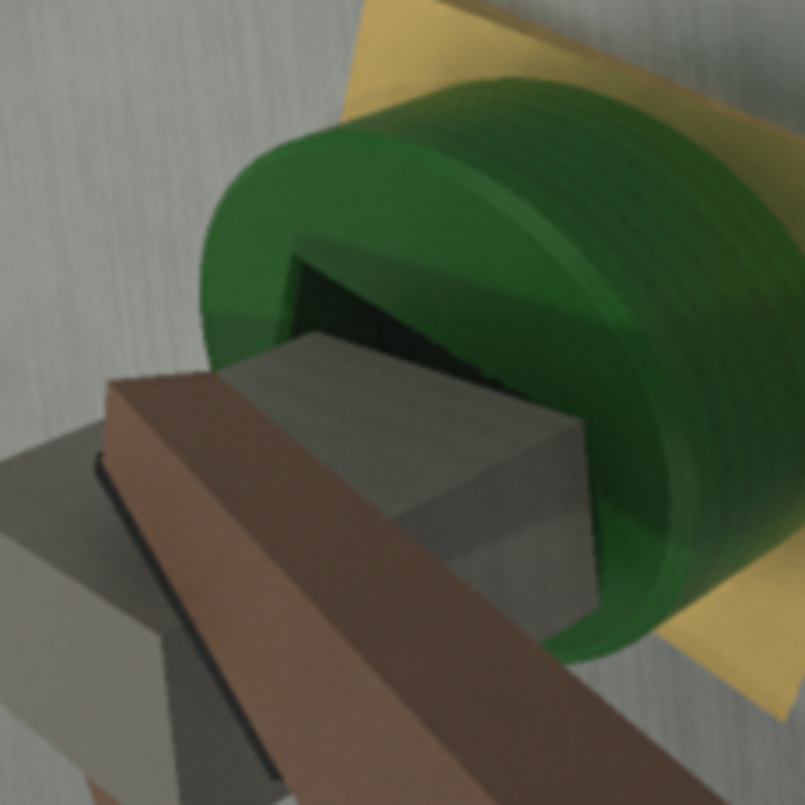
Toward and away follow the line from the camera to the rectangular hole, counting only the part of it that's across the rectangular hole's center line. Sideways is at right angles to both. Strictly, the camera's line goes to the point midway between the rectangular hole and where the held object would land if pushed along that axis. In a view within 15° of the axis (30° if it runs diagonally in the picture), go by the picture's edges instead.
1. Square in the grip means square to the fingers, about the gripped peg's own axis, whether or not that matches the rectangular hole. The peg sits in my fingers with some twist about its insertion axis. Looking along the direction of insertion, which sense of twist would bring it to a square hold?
Clockwise

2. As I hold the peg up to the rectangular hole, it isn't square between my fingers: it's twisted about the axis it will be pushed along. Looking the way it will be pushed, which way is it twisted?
Counterclockwise

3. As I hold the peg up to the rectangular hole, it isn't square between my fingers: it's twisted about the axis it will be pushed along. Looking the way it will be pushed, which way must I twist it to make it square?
Clockwise

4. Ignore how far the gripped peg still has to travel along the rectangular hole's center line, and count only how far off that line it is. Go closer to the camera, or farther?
Farther.

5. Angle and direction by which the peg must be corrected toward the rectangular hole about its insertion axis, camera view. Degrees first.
18° clockwise

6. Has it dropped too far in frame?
Yes
